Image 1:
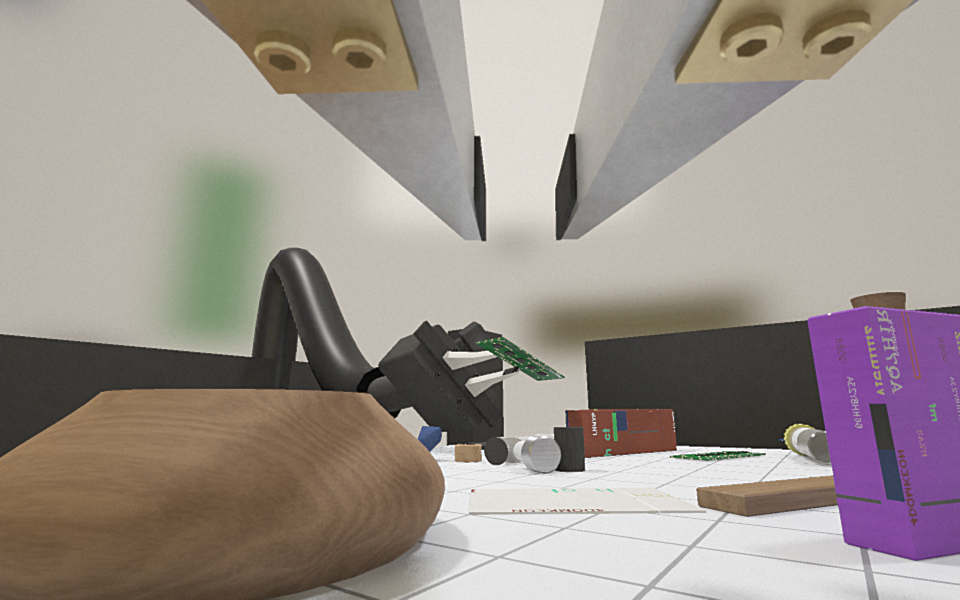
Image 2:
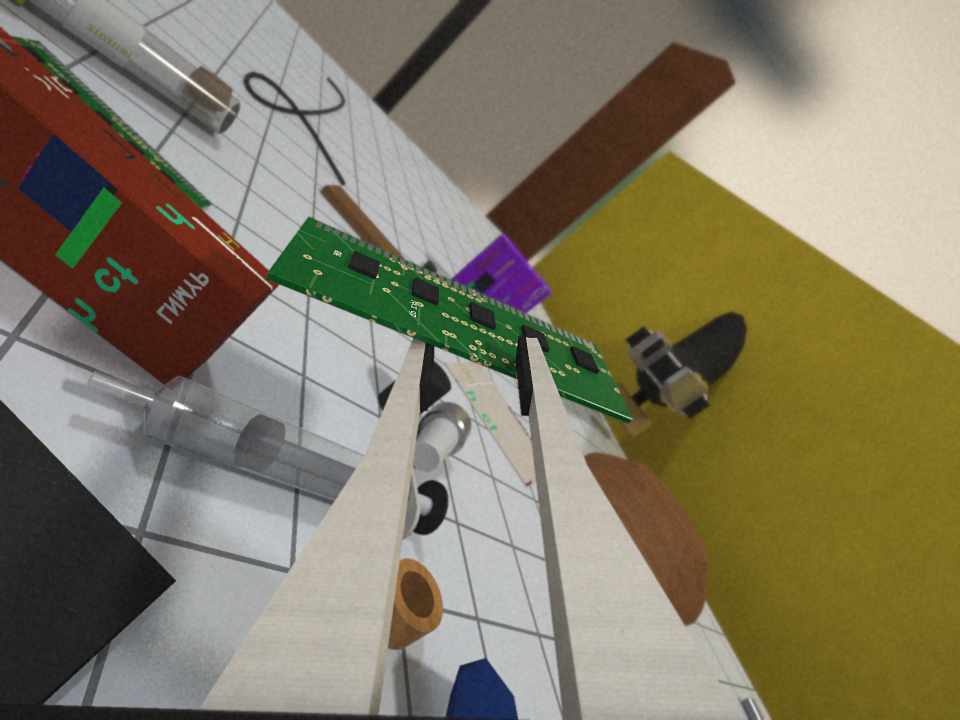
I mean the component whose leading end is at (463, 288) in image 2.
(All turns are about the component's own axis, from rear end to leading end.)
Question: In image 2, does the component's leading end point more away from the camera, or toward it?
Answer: Away
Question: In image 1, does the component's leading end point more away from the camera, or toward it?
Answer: Toward
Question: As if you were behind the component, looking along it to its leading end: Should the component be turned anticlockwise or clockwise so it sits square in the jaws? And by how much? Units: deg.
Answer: 24.0° anticlockwise
